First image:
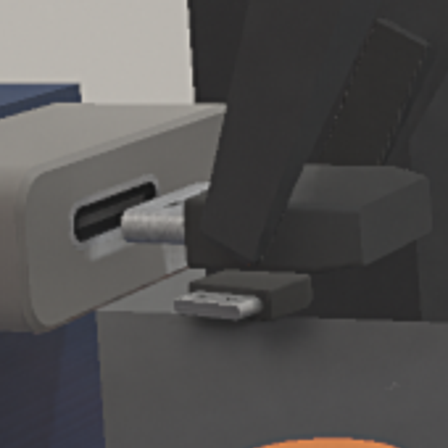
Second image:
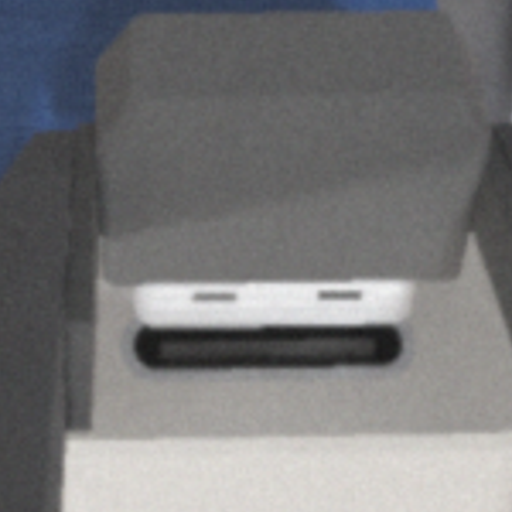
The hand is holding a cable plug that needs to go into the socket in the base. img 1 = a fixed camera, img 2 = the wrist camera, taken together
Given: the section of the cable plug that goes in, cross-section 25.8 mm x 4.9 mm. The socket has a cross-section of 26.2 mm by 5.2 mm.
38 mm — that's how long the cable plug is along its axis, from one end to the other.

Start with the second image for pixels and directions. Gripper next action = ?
It's lined up and straight, so slide it straight in.
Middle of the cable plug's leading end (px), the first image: (161, 212)
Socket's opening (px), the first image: (116, 211)
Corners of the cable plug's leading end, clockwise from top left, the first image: (119, 212), (199, 181), (201, 212), (121, 245)
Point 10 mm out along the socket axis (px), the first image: (174, 213)
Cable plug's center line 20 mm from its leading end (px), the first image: (282, 216)
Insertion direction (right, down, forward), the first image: [-0.86, 0.06, 0.51]
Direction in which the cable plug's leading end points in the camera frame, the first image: [-0.86, 0.06, 0.51]
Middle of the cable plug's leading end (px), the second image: (273, 302)
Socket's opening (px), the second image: (268, 343)
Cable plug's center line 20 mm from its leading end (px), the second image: (283, 182)
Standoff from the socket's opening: 7.9 mm
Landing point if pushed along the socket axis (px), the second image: (269, 344)
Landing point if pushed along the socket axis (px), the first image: (115, 210)
